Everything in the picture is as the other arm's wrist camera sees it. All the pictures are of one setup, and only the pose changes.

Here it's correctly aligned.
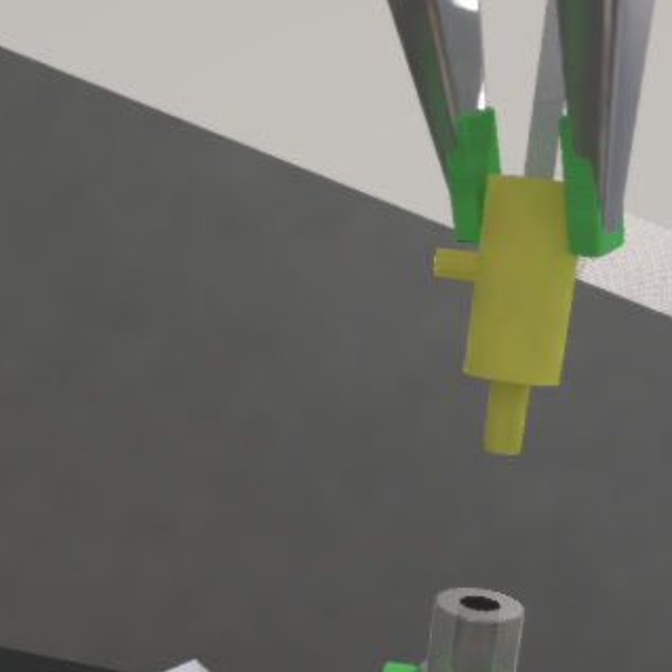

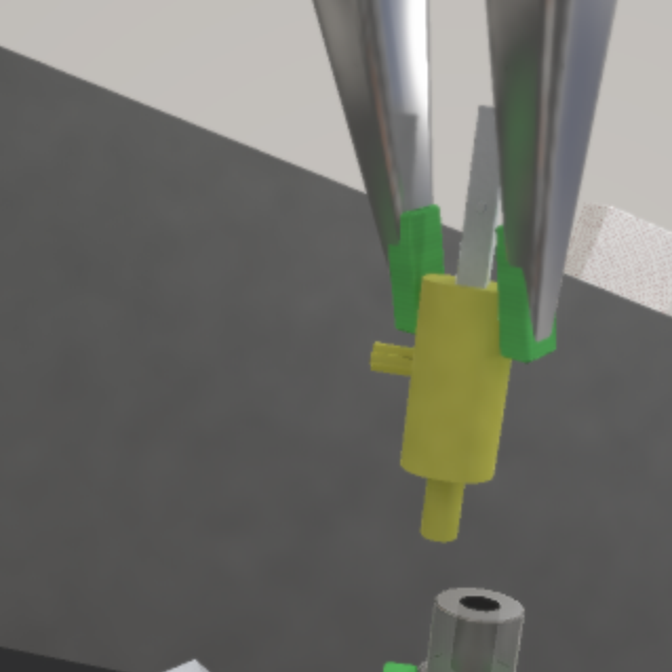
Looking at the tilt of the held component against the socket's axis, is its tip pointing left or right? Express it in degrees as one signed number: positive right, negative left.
-1
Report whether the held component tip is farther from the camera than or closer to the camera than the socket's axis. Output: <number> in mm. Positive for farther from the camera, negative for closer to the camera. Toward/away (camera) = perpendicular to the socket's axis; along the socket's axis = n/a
0
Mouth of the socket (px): (479, 603)
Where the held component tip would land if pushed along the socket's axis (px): (430, 596)
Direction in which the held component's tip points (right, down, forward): [-0.14, 0.94, 0.32]

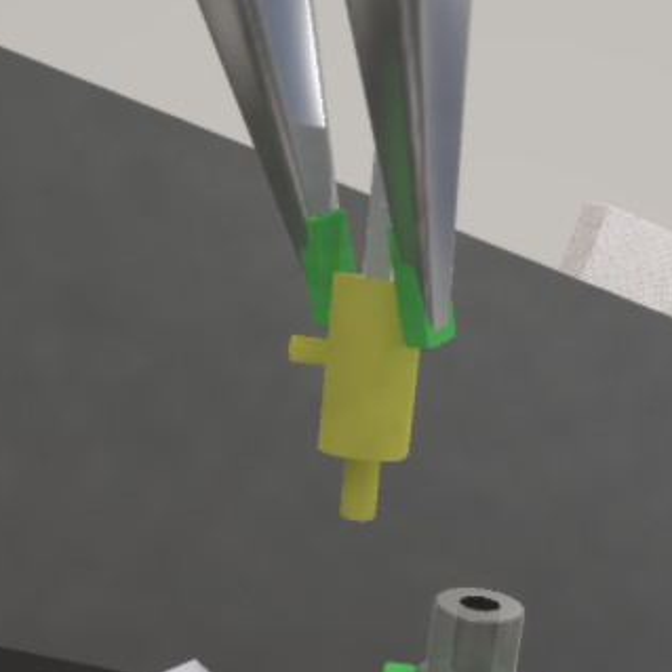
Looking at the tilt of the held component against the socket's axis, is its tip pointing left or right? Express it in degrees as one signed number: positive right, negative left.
0
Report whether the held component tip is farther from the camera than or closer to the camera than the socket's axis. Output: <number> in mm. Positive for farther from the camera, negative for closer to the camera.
13
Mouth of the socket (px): (479, 603)
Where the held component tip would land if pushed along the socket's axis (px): (352, 565)
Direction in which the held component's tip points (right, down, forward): [-0.13, 0.96, 0.26]

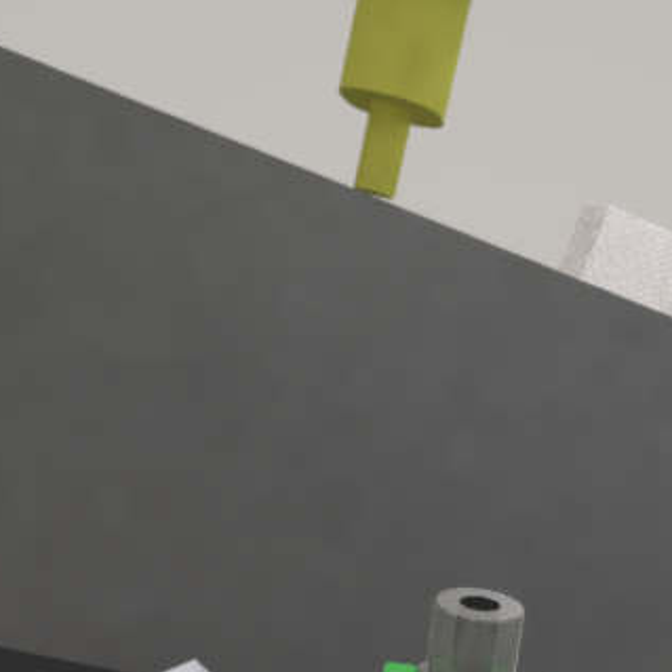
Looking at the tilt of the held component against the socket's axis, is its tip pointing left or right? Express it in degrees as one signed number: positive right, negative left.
-7
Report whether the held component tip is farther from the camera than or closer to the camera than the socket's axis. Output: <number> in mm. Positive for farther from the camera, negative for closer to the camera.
-4
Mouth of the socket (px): (479, 603)
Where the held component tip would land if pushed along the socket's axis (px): (335, 594)
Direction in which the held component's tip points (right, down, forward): [-0.24, 0.96, 0.17]

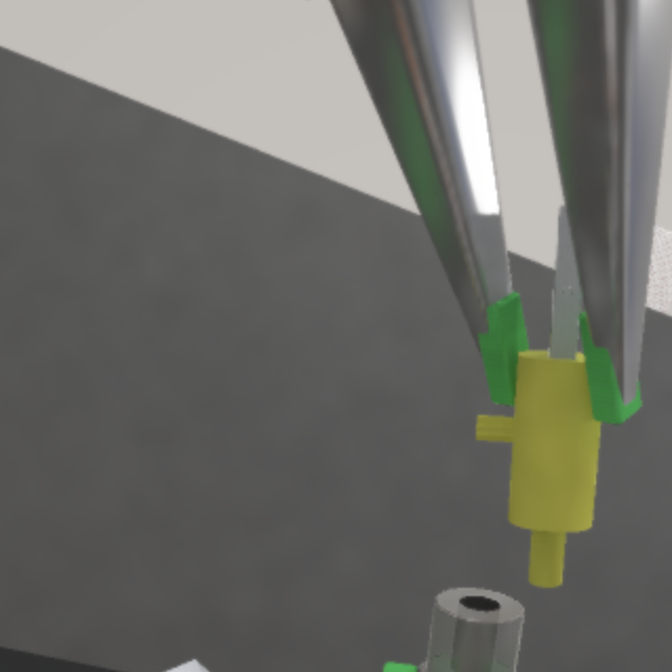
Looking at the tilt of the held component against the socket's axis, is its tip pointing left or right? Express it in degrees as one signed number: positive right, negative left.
4
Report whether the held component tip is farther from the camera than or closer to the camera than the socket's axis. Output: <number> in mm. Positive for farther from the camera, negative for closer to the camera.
16
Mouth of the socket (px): (479, 603)
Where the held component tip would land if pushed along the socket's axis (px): (544, 583)
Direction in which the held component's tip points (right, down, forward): [-0.05, 0.97, 0.26]

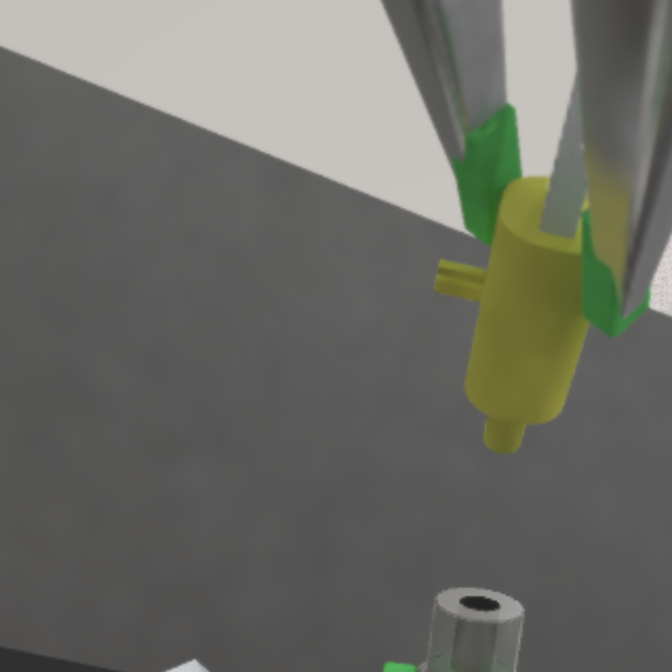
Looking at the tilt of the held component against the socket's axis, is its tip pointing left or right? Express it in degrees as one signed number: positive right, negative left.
-5
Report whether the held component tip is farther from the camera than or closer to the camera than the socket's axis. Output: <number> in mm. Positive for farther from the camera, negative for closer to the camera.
-3
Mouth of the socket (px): (479, 603)
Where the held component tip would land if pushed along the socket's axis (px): (478, 608)
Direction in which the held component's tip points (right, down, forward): [-0.15, 0.63, 0.76]

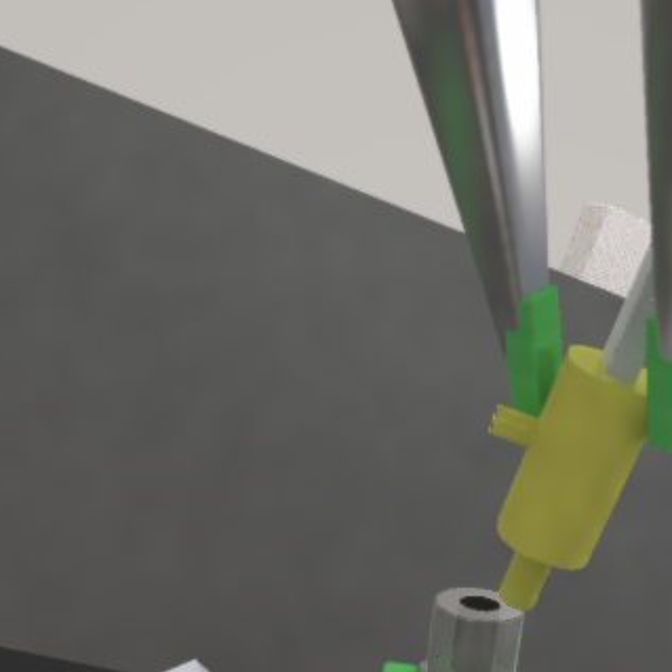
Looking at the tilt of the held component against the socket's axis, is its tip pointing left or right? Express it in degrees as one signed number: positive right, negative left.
-13
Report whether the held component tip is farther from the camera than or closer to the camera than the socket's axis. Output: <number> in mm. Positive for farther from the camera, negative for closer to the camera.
-5
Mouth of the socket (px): (479, 603)
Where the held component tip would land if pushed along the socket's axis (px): (512, 618)
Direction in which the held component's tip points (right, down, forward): [-0.33, 0.84, 0.42]

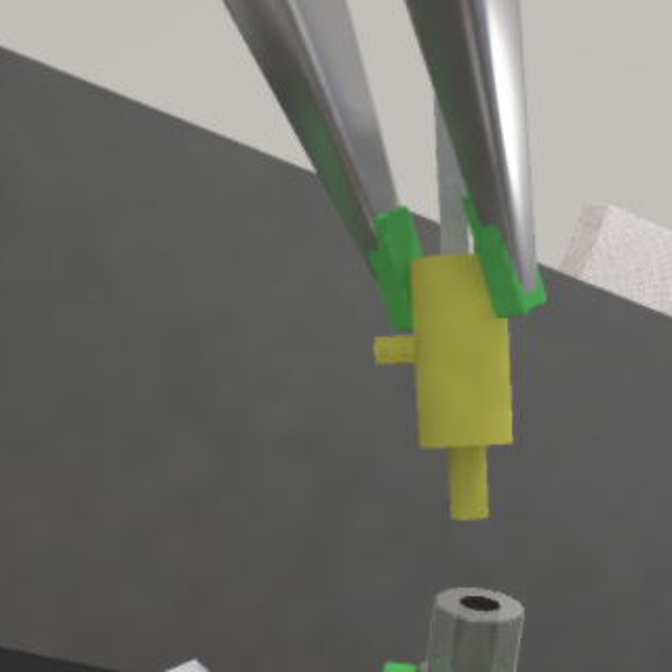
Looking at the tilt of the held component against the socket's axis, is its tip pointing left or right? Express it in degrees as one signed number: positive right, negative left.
10
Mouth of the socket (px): (479, 603)
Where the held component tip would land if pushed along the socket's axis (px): (458, 600)
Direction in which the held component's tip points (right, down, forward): [0.05, 0.99, 0.10]
